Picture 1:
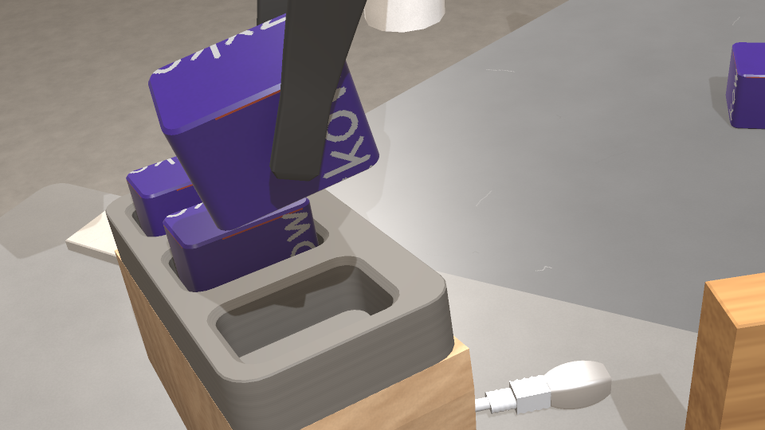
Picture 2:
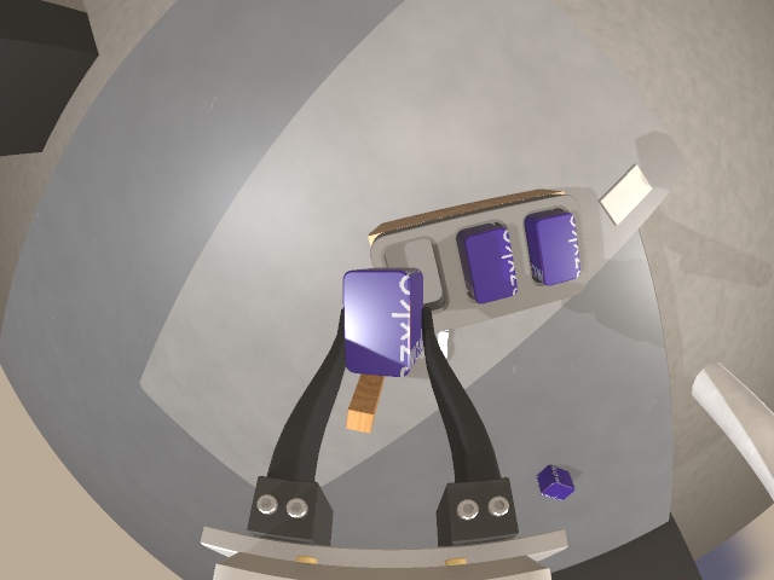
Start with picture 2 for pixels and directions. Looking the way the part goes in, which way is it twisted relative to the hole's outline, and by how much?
Clockwise, 13°
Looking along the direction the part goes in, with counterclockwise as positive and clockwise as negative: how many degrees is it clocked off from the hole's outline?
-13°
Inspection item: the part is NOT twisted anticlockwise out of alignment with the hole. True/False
True
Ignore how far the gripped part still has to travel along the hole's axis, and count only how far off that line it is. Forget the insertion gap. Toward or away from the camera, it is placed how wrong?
Too far away from the camera
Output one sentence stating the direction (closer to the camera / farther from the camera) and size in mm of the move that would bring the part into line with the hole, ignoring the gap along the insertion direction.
Move it 1.3 mm closer to the camera.
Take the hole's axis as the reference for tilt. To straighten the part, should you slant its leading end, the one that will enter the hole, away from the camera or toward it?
toward
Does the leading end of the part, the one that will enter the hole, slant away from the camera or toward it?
away
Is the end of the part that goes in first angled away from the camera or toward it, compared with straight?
away
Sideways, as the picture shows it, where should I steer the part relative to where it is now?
Further right
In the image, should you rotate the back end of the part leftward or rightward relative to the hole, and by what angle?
Rightward, 13°
